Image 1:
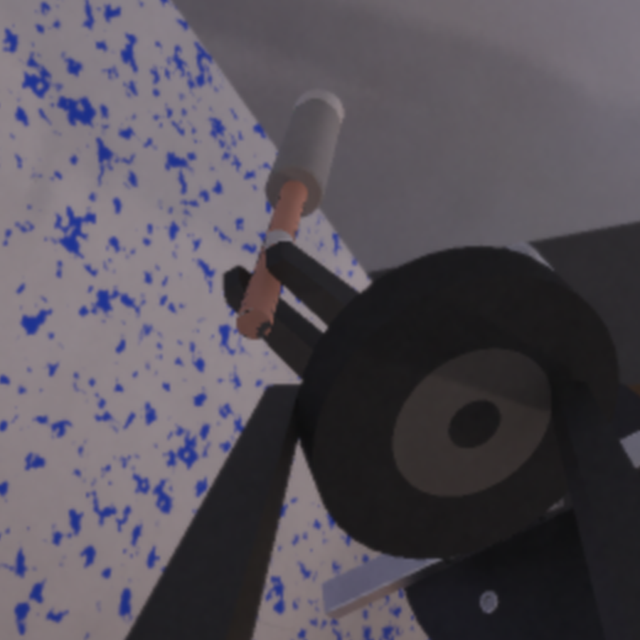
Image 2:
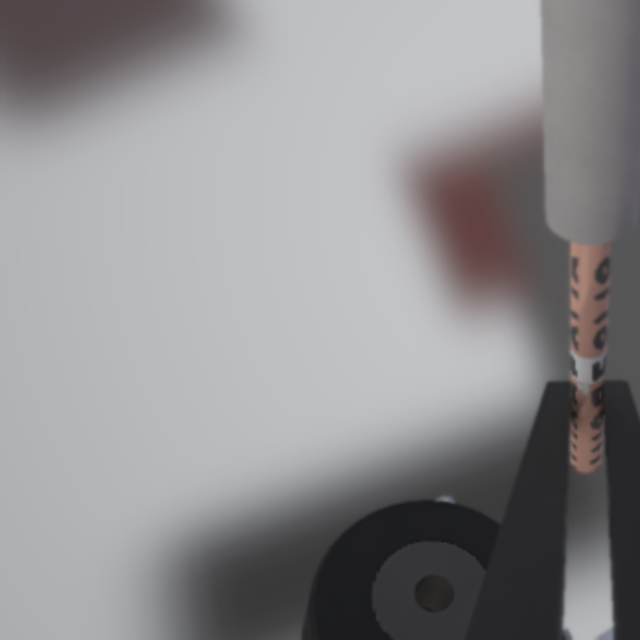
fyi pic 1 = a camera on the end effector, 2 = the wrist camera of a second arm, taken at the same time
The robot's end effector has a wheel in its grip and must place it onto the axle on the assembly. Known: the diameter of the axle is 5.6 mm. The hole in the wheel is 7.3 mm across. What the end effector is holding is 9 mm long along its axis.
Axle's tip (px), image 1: (253,324)
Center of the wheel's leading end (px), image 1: (447,384)
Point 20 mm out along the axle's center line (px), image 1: (230,400)
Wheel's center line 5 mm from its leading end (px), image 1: (462,405)
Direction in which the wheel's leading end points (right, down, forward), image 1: [-0.37, -0.36, 0.86]
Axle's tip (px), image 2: (586,458)
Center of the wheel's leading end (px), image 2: (434,592)
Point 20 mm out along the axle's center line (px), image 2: (584,521)
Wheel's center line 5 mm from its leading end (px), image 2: (428,611)
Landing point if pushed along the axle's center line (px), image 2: (419,527)
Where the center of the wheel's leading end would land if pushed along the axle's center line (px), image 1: (443,305)
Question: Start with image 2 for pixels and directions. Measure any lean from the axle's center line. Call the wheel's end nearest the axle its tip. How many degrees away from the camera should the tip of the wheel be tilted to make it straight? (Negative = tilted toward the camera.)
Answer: -8°
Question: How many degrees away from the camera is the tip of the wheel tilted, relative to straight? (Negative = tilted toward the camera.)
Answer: 8°
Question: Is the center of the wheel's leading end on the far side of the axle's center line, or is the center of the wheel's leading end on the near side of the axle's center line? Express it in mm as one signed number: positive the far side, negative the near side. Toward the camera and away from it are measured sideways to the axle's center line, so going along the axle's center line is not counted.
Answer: -8
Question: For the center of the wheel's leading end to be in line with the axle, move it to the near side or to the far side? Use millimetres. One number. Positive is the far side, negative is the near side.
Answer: 8
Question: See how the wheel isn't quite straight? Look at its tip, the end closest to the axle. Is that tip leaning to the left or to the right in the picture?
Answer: Right
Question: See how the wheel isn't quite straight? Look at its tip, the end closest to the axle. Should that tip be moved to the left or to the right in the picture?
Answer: Left
